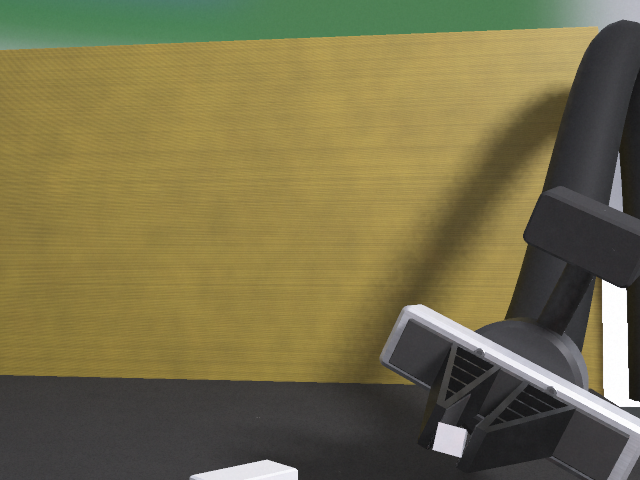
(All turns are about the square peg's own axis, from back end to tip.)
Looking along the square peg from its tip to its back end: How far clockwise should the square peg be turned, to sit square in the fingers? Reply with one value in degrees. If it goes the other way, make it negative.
+16

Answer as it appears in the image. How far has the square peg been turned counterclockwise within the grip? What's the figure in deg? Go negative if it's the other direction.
+16

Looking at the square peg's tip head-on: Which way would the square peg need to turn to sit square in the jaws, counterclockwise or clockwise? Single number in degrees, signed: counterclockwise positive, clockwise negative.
-16

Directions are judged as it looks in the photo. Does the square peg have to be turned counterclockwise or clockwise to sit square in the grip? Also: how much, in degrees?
clockwise, 16°
